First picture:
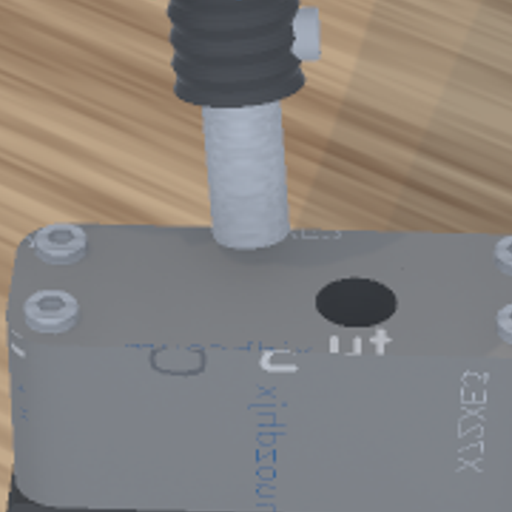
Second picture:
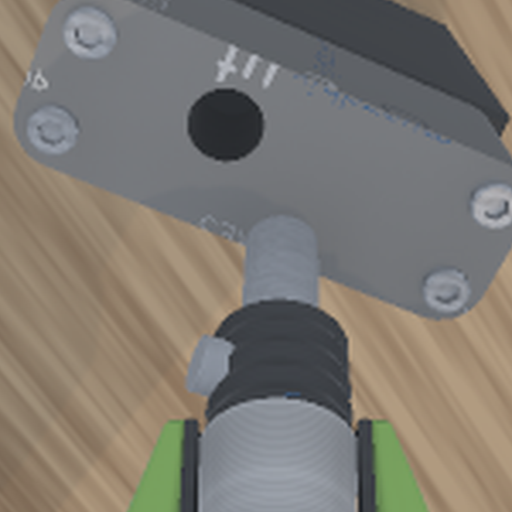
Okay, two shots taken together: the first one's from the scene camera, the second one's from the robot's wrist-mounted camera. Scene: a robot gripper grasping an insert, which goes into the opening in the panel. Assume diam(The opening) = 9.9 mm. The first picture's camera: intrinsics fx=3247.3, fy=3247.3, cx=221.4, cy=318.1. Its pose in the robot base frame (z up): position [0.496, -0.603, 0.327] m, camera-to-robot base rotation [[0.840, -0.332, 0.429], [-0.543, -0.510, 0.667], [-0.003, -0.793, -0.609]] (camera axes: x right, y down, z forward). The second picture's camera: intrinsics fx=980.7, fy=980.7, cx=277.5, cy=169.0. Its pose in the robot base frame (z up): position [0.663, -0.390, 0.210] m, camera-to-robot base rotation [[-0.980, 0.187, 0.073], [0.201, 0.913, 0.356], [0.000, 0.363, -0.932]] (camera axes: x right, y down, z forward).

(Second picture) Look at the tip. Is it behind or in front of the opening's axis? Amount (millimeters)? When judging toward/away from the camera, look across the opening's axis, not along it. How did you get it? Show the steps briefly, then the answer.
The second picture: tip at (281, 242), opening at (225, 125)
The first picture: tip at (251, 234), opening at (356, 302)
Let g be the gap along the axis, d the offset away from the second picture's camera, and s the offset to the right in the second picture
s ≈ 8.2 mm
In the second picture it looks 14.2 mm out along the axis: 0.33 g + 0.94 d - 0.09 s = 14.2
In the first picture it looks 8.0 mm out along the axis: 0.8 g + 0.57 d - 0.21 s = 8.0
Solving: g = 1.1 mm, d = 15.5 mm
=> behind, 15.5 mm
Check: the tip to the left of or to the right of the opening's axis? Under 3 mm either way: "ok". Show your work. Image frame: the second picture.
Tip at (281, 242), opening at (225, 125)
Gap along the axis ≈ 1.2 mm
Pushed straight in, it lands at (281, 238)
Its miss has a component of 62.7 px to the right
Scale that way ≈ 7.66 px/mm
Offset = 62.7 / 7.66 = 8.2 mm
=> right
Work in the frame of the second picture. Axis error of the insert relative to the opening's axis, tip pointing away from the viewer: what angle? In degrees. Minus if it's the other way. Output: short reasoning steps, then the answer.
Tip at (281, 242)
30 mm back along its center line: (278, 420)
If it were straight, that would be at (282, 367)
The difference has a component of 57.9 px away from the viewer
At about 8.04 px/mm, that's 57.9 / 8.04 = 7.2 mm
Its rear end leans asin(7.2 / 30) = 14° that way, so its tip points toward the viewer
=> -14
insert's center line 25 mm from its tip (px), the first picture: (236, 41)
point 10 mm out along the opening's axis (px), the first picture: (358, 235)
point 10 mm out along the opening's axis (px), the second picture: (221, 152)
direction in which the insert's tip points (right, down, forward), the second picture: [0.01, -0.58, 0.82]
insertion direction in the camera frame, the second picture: [0.00, -0.36, 0.93]
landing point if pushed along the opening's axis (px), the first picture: (251, 242)
